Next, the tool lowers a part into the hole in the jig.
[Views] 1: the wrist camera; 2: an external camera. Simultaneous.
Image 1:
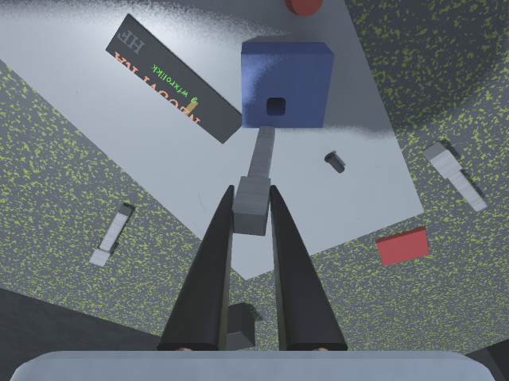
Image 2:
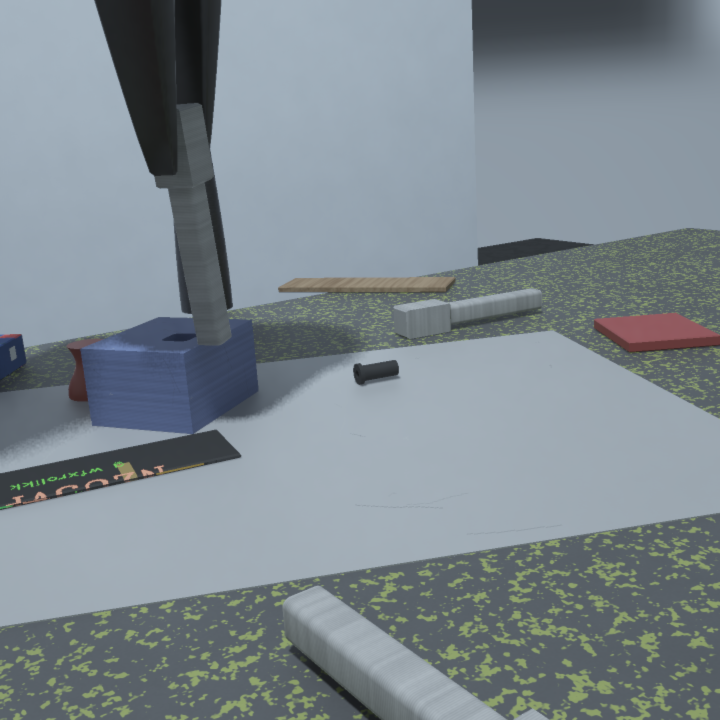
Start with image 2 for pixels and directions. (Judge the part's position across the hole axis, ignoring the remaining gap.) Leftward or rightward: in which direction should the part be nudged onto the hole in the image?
Leftward
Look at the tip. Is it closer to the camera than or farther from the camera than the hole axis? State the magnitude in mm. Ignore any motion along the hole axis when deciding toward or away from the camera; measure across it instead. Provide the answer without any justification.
15.3 mm closer
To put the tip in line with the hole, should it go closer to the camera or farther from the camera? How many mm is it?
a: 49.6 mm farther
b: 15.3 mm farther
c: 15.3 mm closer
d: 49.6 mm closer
b
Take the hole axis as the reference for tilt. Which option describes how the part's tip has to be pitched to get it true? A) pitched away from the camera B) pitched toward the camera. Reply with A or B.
B
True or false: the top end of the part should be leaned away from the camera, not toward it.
True
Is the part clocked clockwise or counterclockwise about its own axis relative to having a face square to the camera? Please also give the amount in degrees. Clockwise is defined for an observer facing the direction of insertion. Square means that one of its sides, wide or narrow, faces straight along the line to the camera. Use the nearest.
33 degrees clockwise
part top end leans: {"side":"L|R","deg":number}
{"side":"L","deg":4}
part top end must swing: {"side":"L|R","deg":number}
{"side":"R","deg":4}
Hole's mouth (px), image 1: [276, 106]
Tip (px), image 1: [267, 133]
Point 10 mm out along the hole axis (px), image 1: [276, 113]
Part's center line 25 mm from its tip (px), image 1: [263, 151]
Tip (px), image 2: [214, 340]
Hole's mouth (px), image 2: [180, 337]
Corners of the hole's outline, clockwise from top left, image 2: [159, 340], [175, 333], [202, 334], [185, 341]
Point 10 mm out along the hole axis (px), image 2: [178, 314]
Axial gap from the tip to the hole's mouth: 0.9 mm
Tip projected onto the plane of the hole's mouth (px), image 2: [215, 342]
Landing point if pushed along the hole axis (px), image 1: [267, 132]
